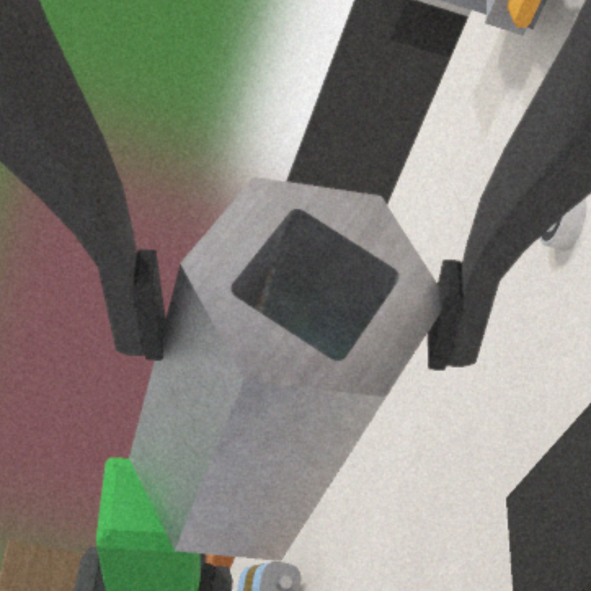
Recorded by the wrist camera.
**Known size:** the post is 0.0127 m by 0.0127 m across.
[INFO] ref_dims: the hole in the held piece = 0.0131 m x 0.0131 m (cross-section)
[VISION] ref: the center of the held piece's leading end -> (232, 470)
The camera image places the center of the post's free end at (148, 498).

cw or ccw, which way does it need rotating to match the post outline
ccw
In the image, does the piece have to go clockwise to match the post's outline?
No.
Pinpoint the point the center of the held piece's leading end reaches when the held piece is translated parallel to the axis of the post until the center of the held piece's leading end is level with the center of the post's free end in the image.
(231, 479)
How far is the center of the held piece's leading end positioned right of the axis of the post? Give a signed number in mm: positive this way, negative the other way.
11.1
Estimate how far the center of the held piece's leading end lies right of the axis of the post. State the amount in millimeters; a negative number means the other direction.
11.1
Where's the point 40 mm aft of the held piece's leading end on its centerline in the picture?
(299, 319)
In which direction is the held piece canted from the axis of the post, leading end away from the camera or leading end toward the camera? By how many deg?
Away, 1 deg
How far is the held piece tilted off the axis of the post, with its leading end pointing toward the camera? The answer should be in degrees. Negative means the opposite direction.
-1
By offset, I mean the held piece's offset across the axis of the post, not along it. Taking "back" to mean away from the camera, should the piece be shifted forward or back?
forward
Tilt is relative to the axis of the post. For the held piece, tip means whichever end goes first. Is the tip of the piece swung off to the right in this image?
No.
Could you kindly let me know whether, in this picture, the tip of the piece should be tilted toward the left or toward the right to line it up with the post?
The tip should be tilted toward the right.
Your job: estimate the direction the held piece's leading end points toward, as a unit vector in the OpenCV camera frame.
[-0.21, 0.52, 0.83]
